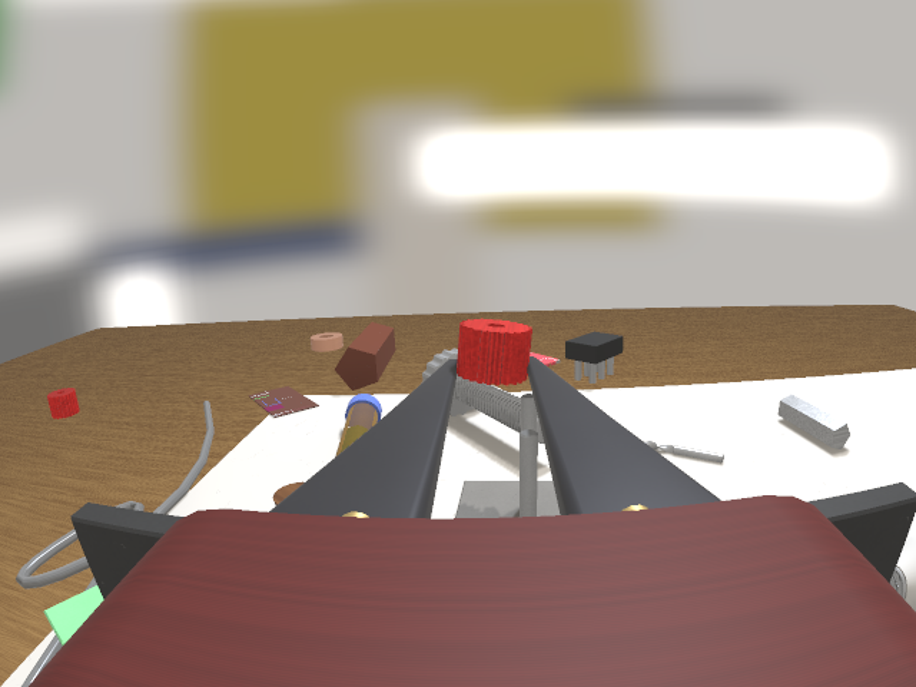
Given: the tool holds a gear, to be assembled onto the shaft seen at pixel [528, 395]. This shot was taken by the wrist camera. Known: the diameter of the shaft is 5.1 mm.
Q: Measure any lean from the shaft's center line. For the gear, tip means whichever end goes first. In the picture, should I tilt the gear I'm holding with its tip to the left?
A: No

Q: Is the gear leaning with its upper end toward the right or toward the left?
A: Its upper end is leaning toward the right.

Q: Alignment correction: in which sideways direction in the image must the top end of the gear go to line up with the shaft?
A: Left

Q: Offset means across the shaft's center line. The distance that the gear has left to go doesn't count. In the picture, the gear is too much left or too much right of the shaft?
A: Too much left

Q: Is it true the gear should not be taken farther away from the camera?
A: Yes

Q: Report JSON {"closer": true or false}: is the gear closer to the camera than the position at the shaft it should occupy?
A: {"closer": false}
